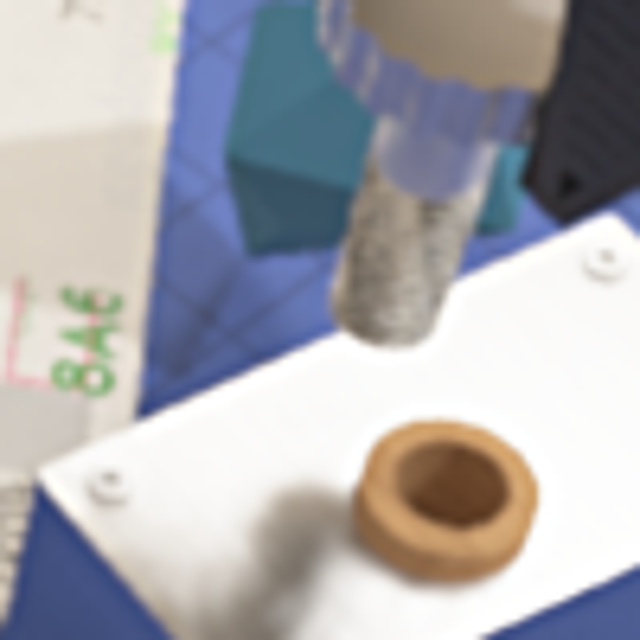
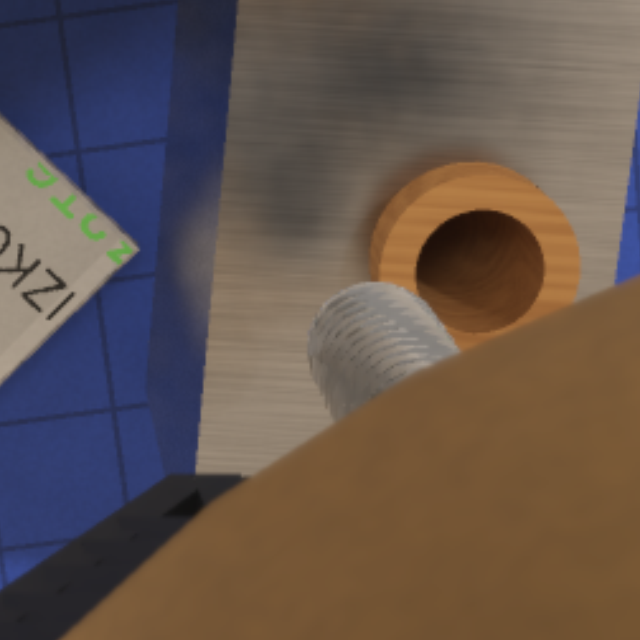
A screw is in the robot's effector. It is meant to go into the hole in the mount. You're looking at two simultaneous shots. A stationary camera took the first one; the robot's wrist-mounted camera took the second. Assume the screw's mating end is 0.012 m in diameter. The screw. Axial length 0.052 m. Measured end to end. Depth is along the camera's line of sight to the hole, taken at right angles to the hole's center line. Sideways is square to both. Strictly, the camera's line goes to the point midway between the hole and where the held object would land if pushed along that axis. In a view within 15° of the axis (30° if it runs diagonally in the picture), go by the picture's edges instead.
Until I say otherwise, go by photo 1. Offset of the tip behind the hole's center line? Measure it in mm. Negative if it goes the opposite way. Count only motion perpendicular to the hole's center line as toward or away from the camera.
+7

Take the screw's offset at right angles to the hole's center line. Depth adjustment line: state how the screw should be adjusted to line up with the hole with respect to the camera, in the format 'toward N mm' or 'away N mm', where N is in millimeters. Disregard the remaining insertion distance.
toward 7 mm

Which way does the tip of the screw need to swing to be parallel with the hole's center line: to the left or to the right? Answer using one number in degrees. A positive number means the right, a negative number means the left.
0

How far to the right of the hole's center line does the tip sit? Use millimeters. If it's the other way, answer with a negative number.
-12

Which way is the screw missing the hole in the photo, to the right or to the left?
It's missing it to the left.
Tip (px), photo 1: (384, 313)
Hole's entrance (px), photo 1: (451, 484)
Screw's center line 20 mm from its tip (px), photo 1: (420, 191)
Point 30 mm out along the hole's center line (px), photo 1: (509, 306)
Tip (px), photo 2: (372, 343)
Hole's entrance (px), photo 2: (479, 271)
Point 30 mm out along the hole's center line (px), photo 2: (580, 390)
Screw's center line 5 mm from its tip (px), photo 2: (384, 364)
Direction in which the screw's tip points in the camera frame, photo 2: [0.00, -0.19, 0.98]
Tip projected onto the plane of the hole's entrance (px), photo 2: (338, 285)
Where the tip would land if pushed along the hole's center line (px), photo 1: (357, 405)
